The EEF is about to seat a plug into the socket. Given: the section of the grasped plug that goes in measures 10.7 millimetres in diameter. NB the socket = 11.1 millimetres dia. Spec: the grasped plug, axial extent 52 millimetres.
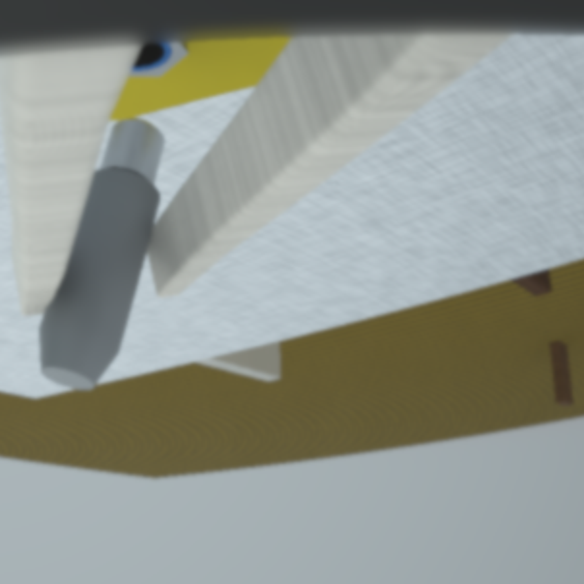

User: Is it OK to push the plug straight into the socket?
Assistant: Not yet. Tilt the plug's back end 14 deg right and 6 deg away from the camera, pivoting on its tip. Then slide it straight in.
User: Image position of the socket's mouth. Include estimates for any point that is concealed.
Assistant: (137, 52)
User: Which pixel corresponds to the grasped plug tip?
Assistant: (140, 129)
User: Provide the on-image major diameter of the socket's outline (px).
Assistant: 55
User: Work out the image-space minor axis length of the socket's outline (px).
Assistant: 31
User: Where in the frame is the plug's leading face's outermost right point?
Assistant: (158, 133)
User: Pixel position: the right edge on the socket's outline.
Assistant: (164, 51)
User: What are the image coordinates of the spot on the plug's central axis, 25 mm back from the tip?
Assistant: (108, 241)
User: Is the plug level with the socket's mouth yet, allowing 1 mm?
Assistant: No
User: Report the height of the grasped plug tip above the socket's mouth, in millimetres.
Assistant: 18.3
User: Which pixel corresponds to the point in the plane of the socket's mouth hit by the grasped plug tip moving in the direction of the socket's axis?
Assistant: (137, 52)
